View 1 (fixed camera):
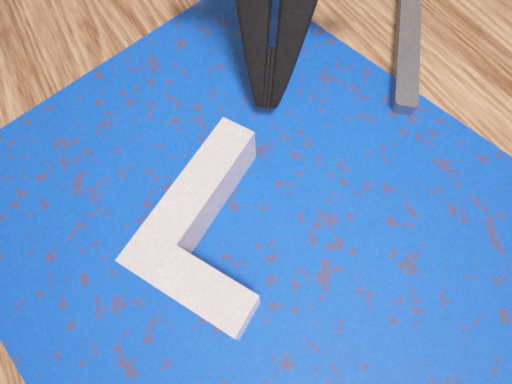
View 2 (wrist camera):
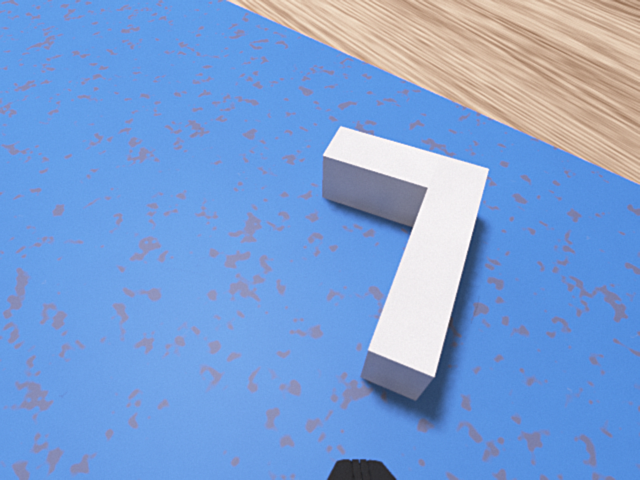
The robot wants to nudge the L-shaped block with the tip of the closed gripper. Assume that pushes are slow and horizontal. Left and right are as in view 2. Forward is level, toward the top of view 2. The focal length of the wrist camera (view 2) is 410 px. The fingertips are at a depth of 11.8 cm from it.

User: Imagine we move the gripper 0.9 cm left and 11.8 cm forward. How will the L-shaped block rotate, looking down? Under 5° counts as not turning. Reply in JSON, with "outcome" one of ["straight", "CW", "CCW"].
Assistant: {"outcome": "CW"}
